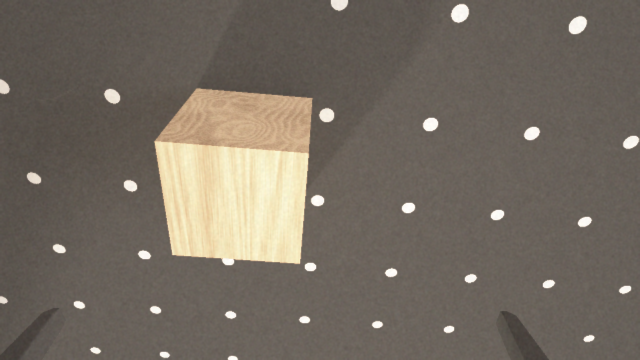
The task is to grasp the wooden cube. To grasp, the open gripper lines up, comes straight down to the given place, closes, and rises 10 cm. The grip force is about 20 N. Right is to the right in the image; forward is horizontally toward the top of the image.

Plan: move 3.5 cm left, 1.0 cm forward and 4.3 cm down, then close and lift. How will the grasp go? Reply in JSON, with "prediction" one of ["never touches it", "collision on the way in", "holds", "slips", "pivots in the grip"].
{"prediction": "holds"}

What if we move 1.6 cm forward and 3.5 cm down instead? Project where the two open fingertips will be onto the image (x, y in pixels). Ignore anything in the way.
[112, 179] and [465, 180]

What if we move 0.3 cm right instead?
[73, 314] and [508, 317]

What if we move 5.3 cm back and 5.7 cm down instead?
[180, 285] and [418, 287]
